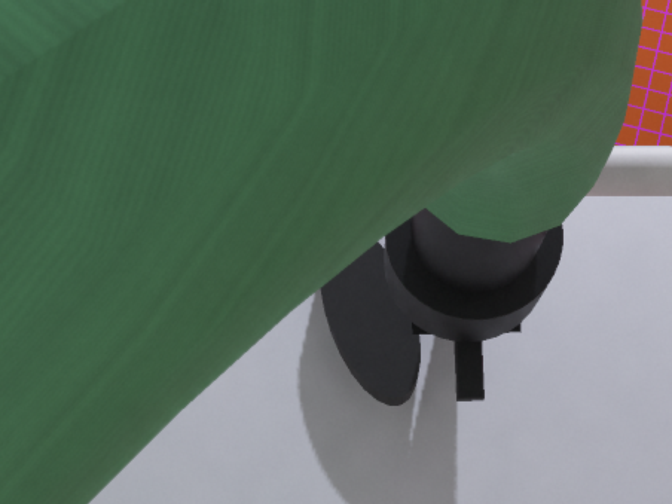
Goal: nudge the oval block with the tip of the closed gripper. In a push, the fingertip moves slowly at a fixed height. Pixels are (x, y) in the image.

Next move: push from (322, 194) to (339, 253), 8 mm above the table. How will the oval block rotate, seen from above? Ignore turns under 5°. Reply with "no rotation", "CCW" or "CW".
no rotation
